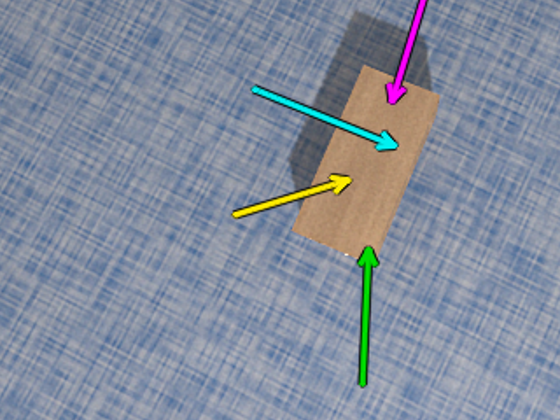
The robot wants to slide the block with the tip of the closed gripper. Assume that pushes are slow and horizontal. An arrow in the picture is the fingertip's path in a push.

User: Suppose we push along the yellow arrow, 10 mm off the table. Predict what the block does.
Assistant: It slides, and turns counterclockwise by about 25° (seen from above).
